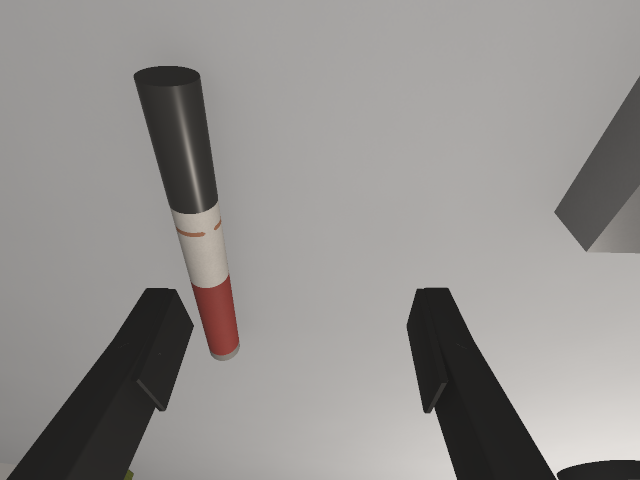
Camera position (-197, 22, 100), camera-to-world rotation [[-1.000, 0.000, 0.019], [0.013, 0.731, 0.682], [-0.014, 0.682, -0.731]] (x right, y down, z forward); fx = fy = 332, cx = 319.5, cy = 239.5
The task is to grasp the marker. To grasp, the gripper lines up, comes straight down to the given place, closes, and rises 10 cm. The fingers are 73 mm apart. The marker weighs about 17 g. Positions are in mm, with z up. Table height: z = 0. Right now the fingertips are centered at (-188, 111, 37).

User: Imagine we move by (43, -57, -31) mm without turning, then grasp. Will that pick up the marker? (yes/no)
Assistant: yes
